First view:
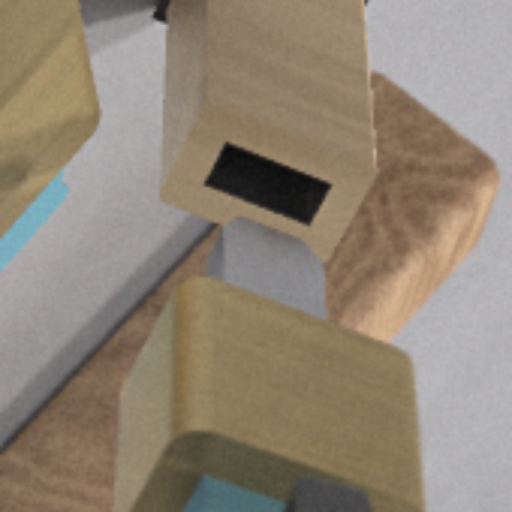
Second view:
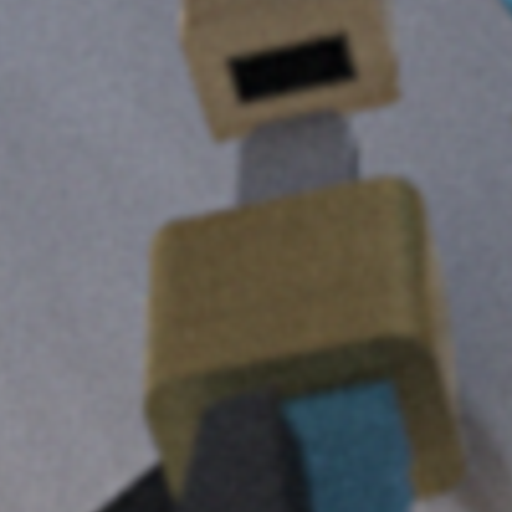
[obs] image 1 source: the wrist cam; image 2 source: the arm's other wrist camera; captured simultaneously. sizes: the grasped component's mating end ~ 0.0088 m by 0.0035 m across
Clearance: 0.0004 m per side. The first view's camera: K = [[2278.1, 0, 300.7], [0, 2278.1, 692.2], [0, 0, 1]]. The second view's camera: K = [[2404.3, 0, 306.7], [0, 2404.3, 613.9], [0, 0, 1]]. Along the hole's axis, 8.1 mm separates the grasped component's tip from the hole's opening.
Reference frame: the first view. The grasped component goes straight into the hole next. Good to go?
Yes. It's lined up and straight, so push it straight in.
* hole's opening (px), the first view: [268, 184]
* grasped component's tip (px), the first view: [265, 237]
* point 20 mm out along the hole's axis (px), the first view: [270, 326]
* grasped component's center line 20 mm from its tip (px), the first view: [267, 390]
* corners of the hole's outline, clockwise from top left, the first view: [226, 143], [330, 185], [308, 224], [205, 184]
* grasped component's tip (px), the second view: [298, 127]
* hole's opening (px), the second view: [291, 69]
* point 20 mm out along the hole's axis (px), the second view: [295, 219]
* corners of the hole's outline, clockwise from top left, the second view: [226, 59], [344, 33], [356, 78], [240, 104]
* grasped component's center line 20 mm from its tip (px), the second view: [302, 285]
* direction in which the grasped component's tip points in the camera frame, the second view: [-0.02, -0.71, 0.71]
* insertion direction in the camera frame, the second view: [-0.02, -0.71, 0.70]
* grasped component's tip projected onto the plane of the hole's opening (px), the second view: [296, 68]
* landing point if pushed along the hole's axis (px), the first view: [264, 182]
